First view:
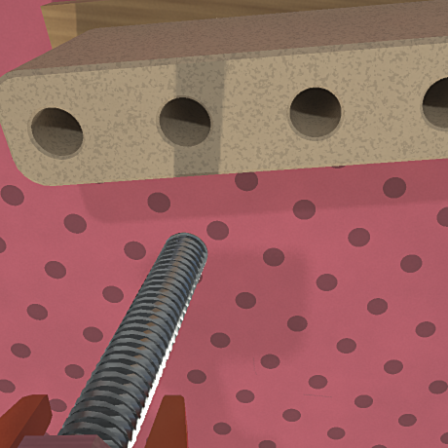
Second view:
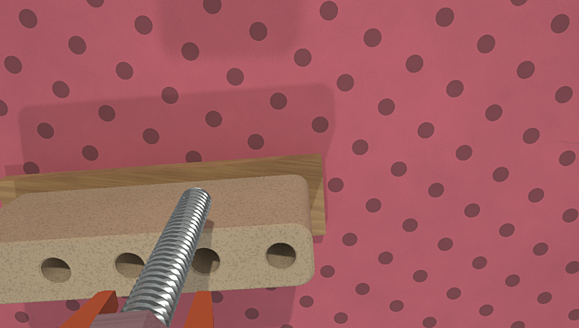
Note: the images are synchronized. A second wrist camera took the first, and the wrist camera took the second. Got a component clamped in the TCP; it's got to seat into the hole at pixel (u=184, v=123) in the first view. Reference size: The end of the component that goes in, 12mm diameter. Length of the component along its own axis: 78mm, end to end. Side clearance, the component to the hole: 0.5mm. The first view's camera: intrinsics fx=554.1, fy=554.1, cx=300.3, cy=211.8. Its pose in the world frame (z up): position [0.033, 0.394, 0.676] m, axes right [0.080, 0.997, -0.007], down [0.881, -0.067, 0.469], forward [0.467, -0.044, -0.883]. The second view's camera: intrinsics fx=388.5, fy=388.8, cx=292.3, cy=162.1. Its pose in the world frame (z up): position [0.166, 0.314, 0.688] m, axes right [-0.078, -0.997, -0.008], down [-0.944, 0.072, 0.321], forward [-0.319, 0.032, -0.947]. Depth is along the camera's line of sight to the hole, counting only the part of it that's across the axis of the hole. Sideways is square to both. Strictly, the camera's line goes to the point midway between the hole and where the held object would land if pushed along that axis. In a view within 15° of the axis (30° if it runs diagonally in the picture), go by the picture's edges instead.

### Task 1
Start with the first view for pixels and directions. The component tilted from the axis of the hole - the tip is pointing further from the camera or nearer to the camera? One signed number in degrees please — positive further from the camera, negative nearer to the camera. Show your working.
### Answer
If it were straight, the component would be seen about 34° from end-on
It's seen about 33° from end-on
Its rear end leans 34 - 33 = 1° nearer to the camera, so its tip points further from the camera
Answer: 1

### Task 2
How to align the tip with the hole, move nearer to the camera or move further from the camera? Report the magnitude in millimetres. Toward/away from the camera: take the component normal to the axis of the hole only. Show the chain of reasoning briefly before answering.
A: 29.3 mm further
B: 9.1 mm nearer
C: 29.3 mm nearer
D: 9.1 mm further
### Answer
The first view: tip at (186, 250), hole at (184, 123)
The second view: tip at (196, 200), hole at (204, 261)
Let g be the gap along the axis, d the offset away from the first view's camera, and s the offset to the right in the first view
s ≈ 13.5 mm
In the first view it looks 28.6 mm out along the axis: 0.38 g + 0.92 d - 0.11 s = 28.6
In the second view it looks -20.1 mm out along the axis: 0.58 g - 0.82 d - 0.06 s = -20.1
Solving: g = 8.2 mm, d = 29.3 mm
Answer: C

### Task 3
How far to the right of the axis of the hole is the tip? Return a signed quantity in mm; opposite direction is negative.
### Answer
13.5

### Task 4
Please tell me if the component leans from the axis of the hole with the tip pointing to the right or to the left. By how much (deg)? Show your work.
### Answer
Tip at (186, 250)
50 mm back along its center line: (122, 386)
If it were straight, that would be at (135, 394)
The difference has a component of 15.9 px to the left
At about 5.5 px/mm, that's 15.9 / 5.5 = 2.9 mm
Its rear end leans asin(2.9 / 50) = 3° that way, so its tip points to the right
Answer: right, 3°
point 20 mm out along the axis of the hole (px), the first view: (166, 153)
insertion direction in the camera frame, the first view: [0.01, -0.47, 0.88]
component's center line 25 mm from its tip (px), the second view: (181, 235)
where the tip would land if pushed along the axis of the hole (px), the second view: (201, 192)
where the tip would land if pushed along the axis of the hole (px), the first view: (192, 235)
